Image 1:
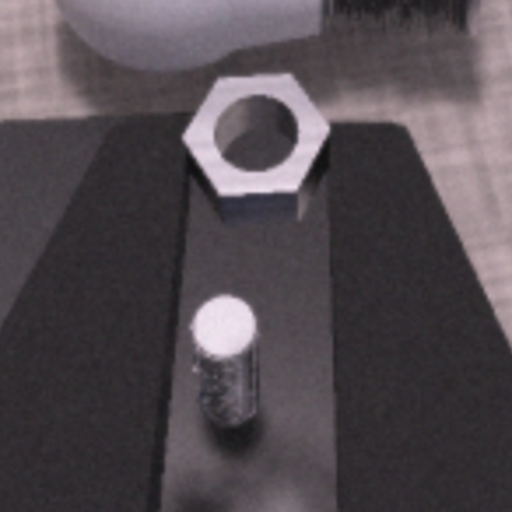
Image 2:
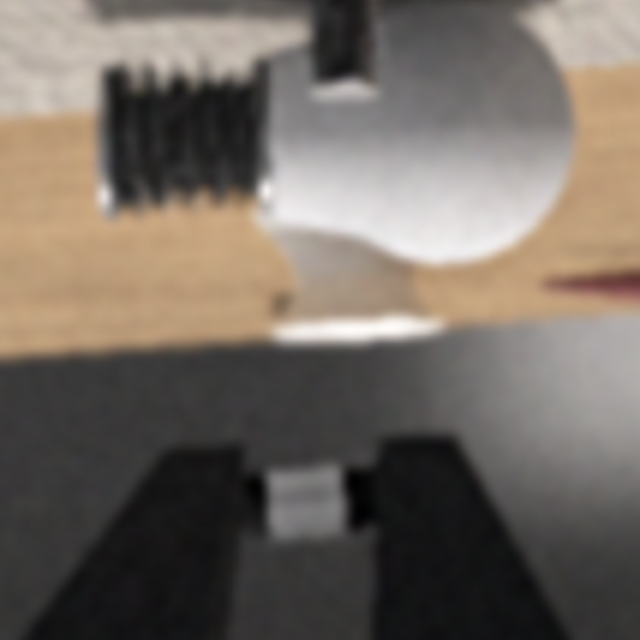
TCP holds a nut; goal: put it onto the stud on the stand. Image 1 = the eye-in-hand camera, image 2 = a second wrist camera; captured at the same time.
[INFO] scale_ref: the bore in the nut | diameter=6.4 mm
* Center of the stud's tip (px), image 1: (224, 325)
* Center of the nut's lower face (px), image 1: (260, 166)
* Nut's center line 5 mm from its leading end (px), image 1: (256, 133)
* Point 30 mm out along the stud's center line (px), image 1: (212, 151)
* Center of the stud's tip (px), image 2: (344, 93)
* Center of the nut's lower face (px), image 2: (310, 468)
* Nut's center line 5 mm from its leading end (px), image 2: (315, 534)
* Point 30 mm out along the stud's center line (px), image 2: (359, 471)
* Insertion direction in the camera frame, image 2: [-0.05, -0.97, 0.25]
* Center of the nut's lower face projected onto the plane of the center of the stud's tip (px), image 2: (299, 93)
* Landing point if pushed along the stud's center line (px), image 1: (265, 337)
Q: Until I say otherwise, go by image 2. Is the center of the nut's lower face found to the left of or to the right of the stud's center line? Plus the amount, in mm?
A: Left, 3.7 mm
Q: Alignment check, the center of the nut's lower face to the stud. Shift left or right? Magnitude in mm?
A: Right, 3.7 mm
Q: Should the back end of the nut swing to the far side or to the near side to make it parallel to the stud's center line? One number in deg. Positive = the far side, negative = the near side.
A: 1
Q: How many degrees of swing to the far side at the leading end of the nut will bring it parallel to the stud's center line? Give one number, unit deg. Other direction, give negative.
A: -1
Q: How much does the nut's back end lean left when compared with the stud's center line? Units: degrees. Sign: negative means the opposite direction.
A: -2
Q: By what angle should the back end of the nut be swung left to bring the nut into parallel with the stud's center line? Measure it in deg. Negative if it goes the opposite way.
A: 2
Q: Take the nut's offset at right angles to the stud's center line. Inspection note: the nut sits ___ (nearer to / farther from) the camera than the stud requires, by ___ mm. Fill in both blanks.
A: Nearer to, 0.9 mm
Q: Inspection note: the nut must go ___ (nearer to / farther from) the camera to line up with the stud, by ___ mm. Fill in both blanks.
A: Farther from, 0.9 mm
